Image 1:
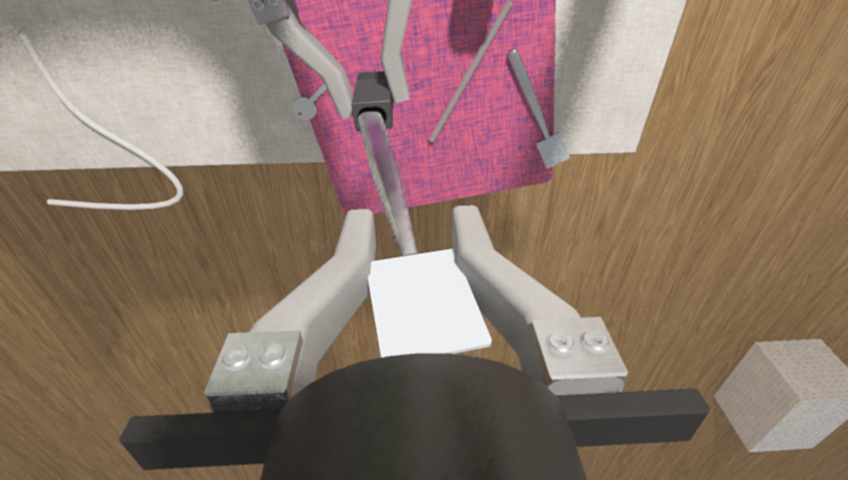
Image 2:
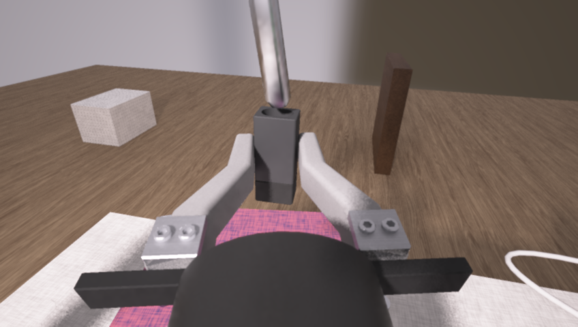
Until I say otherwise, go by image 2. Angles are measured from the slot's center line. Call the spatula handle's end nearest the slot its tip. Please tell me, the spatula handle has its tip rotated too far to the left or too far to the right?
Too far to the right.
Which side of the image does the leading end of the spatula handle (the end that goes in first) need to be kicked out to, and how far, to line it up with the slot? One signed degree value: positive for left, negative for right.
9°
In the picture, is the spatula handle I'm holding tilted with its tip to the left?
No
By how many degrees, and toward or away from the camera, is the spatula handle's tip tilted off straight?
3 degrees, toward the camera.
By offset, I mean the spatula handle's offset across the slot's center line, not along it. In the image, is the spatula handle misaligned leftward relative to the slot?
No
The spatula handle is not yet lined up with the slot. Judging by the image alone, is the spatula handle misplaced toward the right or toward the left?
Toward the right
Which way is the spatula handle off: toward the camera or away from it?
Toward the camera, 2 mm.
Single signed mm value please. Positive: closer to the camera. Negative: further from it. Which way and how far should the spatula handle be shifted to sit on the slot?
-2
